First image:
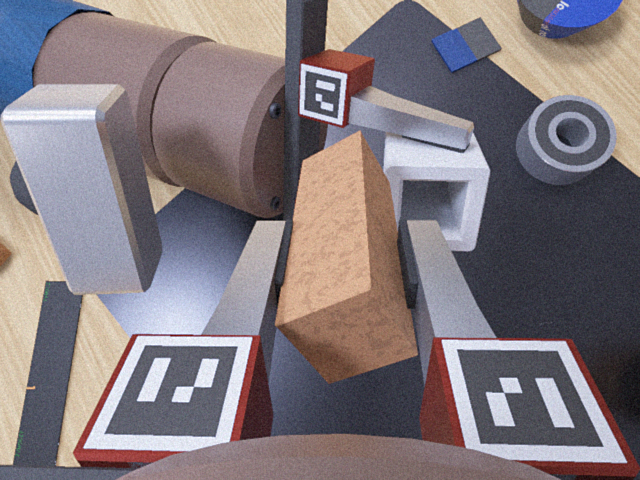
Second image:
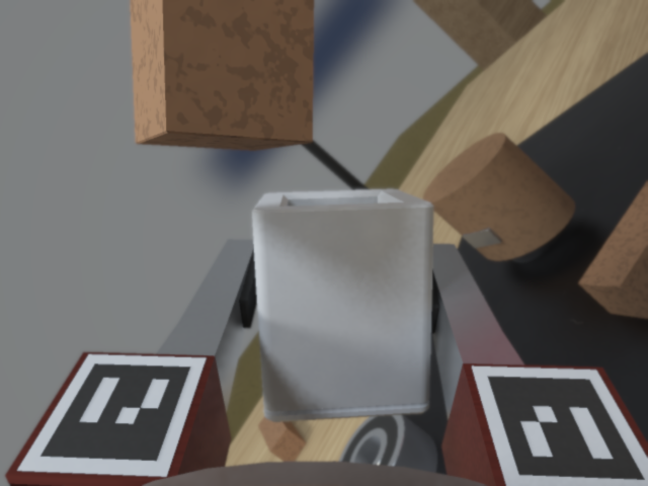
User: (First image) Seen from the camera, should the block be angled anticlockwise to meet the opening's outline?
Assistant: No
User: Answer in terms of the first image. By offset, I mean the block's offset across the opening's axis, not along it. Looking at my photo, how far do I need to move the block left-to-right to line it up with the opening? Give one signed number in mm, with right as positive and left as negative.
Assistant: +23 mm
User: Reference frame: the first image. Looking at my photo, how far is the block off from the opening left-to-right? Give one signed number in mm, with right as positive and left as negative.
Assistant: -23 mm
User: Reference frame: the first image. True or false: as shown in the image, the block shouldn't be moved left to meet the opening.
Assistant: True
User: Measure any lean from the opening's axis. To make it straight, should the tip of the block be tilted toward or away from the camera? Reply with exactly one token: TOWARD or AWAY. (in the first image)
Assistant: AWAY
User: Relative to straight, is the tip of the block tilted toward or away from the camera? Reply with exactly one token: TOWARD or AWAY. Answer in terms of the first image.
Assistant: TOWARD
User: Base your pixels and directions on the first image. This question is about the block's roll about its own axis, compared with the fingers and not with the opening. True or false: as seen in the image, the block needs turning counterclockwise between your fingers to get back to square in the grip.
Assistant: False
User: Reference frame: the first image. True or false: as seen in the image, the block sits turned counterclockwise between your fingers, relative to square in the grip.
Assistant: True
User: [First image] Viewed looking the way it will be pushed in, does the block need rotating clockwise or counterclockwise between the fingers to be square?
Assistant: clockwise
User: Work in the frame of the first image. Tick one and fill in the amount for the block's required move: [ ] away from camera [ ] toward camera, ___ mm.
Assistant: Away from camera, 18 mm
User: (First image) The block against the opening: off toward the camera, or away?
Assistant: toward the camera
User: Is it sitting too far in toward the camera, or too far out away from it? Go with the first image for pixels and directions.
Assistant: Too far in toward the camera
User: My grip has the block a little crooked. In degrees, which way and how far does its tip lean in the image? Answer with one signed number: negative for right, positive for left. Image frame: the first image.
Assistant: 4°
